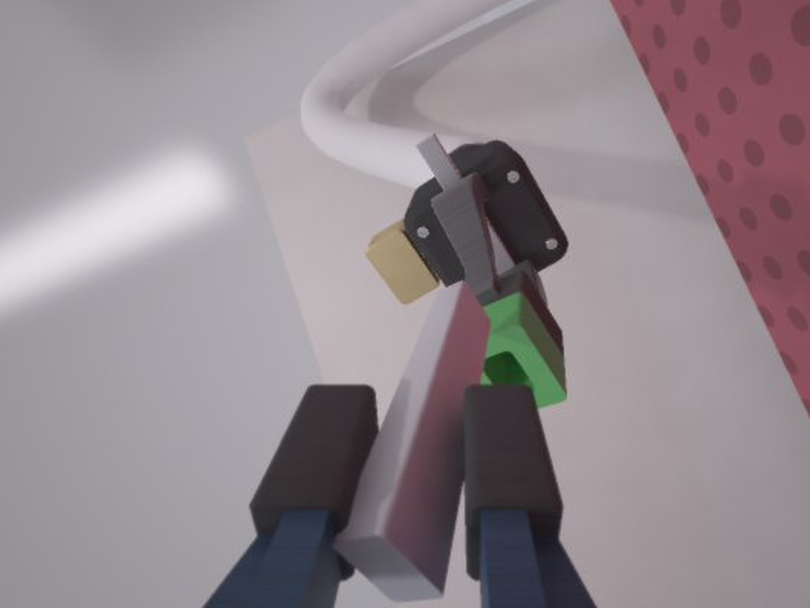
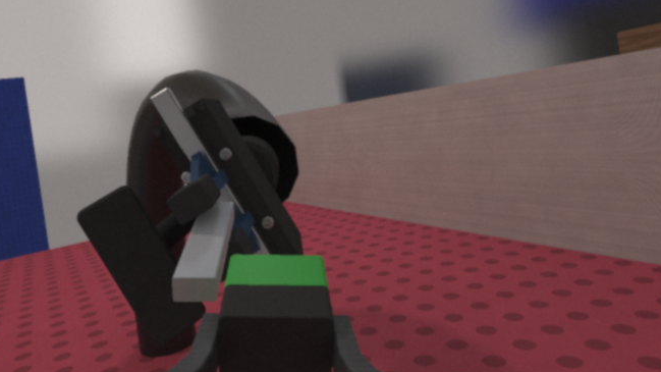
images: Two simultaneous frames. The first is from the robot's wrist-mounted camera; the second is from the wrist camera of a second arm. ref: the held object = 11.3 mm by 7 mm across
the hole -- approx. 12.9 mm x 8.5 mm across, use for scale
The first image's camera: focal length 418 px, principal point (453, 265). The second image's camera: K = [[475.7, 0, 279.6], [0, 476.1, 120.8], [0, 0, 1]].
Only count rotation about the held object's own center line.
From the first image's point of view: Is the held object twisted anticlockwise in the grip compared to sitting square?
yes

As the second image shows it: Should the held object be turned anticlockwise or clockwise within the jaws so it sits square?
anticlockwise

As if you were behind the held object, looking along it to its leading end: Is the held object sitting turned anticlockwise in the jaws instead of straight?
yes
